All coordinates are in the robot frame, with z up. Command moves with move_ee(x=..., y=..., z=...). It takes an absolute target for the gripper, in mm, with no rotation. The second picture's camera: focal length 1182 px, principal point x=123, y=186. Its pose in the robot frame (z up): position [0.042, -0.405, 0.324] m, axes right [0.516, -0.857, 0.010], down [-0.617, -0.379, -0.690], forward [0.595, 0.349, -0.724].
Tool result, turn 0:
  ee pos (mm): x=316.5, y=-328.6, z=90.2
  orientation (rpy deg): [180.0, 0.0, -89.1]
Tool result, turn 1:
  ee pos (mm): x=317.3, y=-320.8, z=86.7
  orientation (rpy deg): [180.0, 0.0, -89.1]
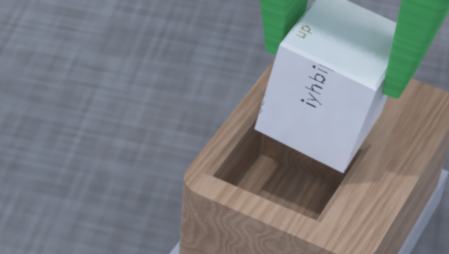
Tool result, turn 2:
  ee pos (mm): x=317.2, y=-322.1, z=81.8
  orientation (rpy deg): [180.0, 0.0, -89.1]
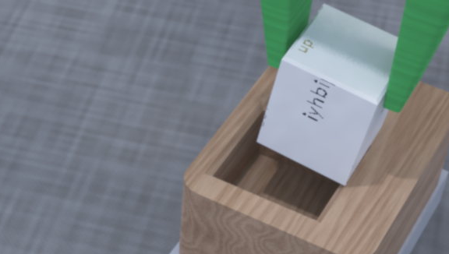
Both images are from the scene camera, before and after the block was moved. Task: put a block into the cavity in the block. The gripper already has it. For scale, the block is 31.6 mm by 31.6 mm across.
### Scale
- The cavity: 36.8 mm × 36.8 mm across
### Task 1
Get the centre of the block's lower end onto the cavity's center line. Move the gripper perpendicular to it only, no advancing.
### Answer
move_ee(x=304.4, y=-317.5, z=81.8)
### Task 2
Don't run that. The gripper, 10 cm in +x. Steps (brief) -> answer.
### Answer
Now at x=317.2, y=-322.1, z=81.8
Move by x=100.0, y=0.0, z=0.0
x: 317.2 + 100.0 = 417.2
y: -322.1 + 0.0 = -322.1
z: 81.8 + 0.0 = 81.8
Answer: move_ee(x=417.2, y=-322.1, z=81.8)
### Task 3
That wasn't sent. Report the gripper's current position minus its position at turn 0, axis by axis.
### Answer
x=0.7, y=6.5, z=-8.4
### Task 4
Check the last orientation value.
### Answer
[180.0, 0.0, -89.1]
